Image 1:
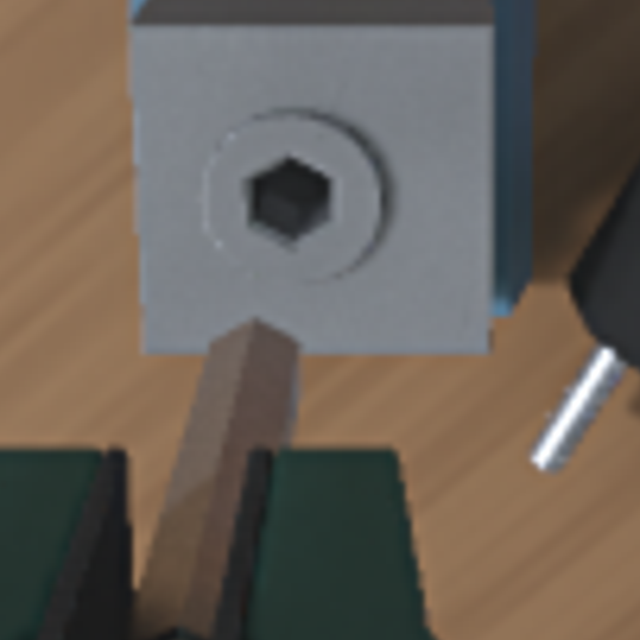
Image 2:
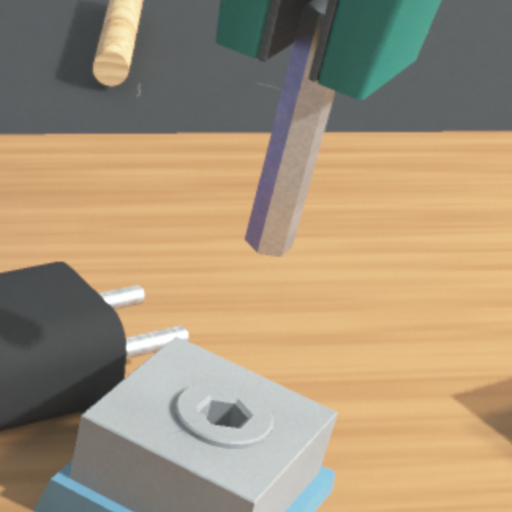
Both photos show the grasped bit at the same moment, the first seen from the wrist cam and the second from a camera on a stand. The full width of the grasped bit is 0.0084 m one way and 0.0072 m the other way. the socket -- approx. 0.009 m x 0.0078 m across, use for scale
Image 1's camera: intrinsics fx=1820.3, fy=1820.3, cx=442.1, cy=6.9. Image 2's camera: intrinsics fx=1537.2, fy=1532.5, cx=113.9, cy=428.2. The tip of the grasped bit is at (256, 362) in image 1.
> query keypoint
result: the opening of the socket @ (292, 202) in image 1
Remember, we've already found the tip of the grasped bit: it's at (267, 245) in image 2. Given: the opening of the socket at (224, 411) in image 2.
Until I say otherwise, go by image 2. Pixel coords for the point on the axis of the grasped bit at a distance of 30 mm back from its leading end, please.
(310, 85)
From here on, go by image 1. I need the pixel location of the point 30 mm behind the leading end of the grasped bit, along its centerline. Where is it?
(209, 567)
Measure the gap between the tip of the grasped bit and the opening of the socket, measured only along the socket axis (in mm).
36 mm
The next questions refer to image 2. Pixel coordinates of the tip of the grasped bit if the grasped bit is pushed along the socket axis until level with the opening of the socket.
(224, 411)
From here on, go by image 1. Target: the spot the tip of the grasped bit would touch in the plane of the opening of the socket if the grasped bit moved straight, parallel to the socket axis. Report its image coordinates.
(292, 202)
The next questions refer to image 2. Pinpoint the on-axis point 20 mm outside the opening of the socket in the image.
(247, 322)
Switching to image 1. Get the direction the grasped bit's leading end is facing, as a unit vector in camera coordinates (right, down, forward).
[0.00, -0.26, 0.97]
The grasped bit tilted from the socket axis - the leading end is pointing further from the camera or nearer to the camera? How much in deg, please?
0°
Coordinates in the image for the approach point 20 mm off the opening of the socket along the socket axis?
(274, 283)
